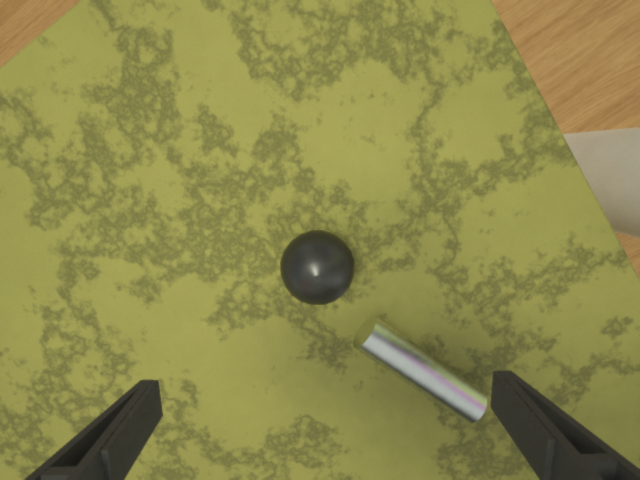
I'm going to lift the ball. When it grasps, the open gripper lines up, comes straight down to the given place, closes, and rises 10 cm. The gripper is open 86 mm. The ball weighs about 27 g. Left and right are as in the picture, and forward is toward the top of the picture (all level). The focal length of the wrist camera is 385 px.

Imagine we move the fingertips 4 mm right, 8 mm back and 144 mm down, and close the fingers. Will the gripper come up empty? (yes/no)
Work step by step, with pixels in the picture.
Open fingertips: [261, 268] and [397, 265]
Their height above the table: 7 mm
Way in: clear.
The fingers overlap it by 37 mm from their tips.
Width at the pads: 43 mm
Once gripped, the pads press on it head-on.
Weight: about 27 g
Center of mass: [317, 267], 4 mm horizontally from the middle of where it's gripped
The pads can hold that.
Answer: no
